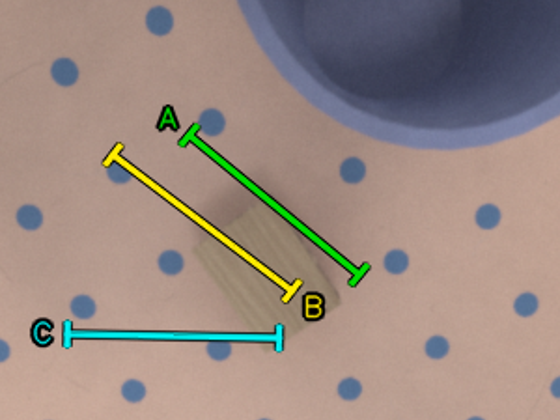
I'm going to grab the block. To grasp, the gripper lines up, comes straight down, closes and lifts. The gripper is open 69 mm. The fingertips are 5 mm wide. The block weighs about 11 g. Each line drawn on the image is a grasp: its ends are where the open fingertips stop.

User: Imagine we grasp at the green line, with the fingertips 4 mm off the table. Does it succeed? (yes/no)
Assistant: no
